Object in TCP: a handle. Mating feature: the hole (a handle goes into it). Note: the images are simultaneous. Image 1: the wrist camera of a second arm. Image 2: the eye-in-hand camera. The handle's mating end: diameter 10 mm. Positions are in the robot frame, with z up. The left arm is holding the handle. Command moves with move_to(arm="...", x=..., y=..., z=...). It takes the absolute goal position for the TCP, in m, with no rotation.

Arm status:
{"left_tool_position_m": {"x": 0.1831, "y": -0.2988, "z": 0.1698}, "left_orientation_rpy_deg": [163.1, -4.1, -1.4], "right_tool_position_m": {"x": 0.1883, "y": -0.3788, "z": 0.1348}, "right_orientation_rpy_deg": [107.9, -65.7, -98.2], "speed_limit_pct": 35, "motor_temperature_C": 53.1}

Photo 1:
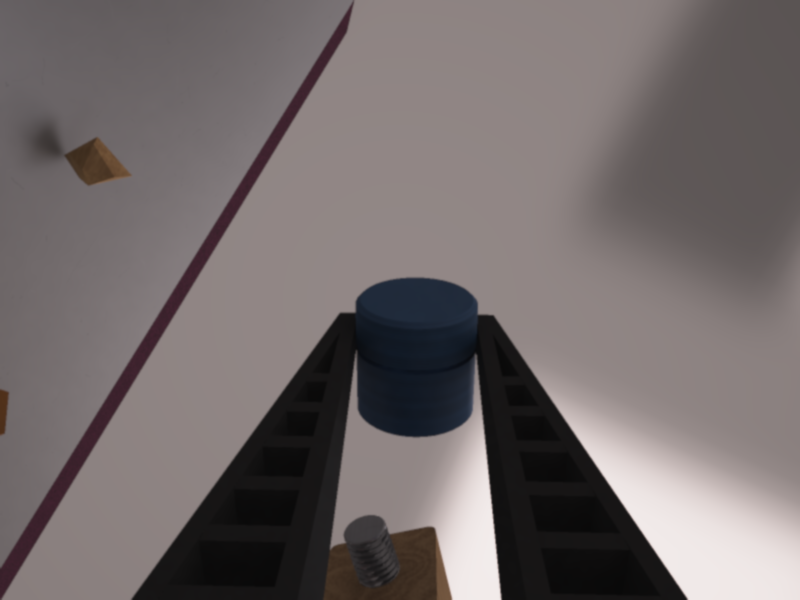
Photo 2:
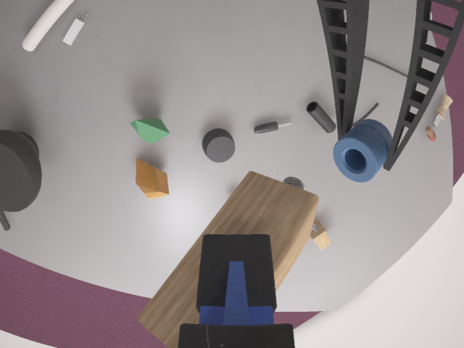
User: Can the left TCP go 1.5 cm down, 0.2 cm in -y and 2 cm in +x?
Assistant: move_to(arm="left", x=0.2031, y=-0.3008, z=0.1548)
